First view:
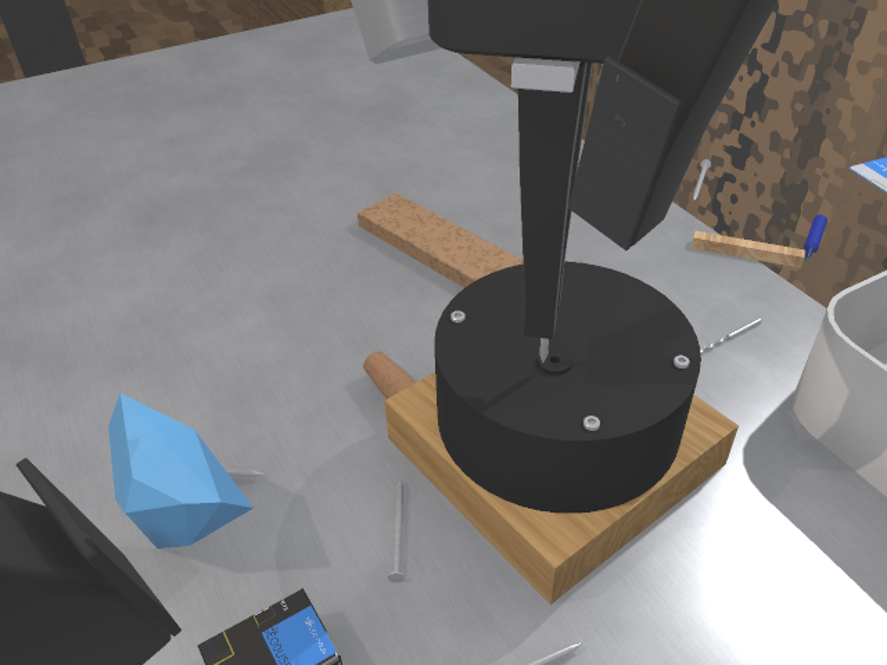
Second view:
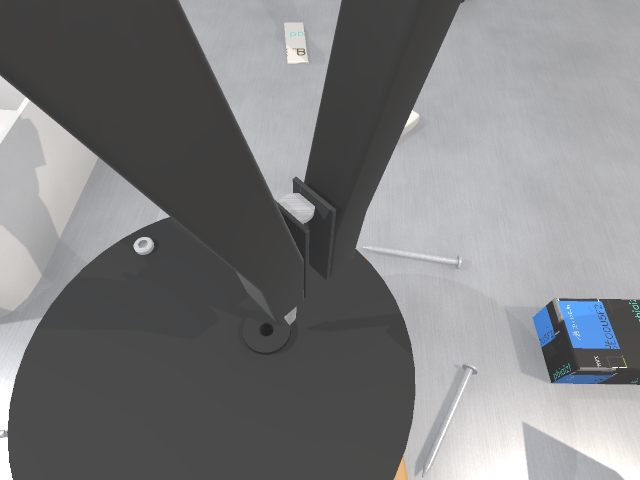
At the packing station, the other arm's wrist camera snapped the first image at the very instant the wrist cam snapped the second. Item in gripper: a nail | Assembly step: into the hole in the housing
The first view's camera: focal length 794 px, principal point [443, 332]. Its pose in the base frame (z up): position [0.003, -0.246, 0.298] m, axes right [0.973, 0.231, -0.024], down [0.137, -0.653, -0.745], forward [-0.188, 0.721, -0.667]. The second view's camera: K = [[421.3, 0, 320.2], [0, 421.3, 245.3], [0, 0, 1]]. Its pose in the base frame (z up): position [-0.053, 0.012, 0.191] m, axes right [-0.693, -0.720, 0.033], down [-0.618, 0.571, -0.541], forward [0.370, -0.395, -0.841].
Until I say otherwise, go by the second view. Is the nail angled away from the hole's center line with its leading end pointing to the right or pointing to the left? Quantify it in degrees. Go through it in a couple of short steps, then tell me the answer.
Leading end at [289, 324]
50 mm back along its center line: [296, 210]
If it were straight, that would be at [282, 221]
The difference has a component of 15.8 px to the right
At about 5.31 px/mm, that's 15.8 / 5.31 = 3.0 mm
Its top leans asin(3.0 / 50) = 3° that way, so its leading end points to the left
Final answer: Left, 3°
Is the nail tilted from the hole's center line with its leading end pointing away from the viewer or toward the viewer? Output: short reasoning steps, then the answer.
If it were straight, the nail would be seen about 22° from end-on
It's seen about 25° from end-on
Its top leans 25 - 22 = 3° away from the viewer, so its leading end points toward the viewer
Final answer: Toward
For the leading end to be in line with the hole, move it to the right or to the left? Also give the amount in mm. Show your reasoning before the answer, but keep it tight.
Leading end at [289, 324], hole at [266, 329]
Gap along the axis ≈ 2.5 mm
Pushed straight in, it lands at [290, 327]
Its miss has a component of 23.4 px to the right
Scale that way ≈ 3.47 px/mm
Offset = 23.4 / 3.47 = 6.7 mm
Final answer: Left, 6.7 mm
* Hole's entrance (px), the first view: [554, 359]
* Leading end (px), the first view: [543, 362]
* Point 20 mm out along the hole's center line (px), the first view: [558, 322]
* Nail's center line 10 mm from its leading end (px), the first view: [544, 345]
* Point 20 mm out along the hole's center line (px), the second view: [260, 299]
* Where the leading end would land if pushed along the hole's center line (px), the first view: [542, 366]
